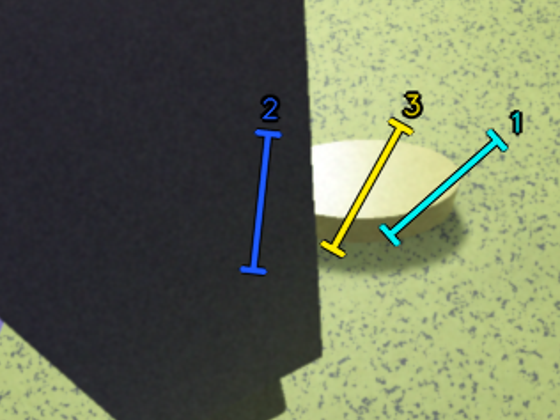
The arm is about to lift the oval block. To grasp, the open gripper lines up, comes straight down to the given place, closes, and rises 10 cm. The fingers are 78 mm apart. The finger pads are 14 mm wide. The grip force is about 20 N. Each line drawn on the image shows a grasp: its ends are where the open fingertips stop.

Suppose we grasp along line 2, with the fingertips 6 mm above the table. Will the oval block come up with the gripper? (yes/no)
no
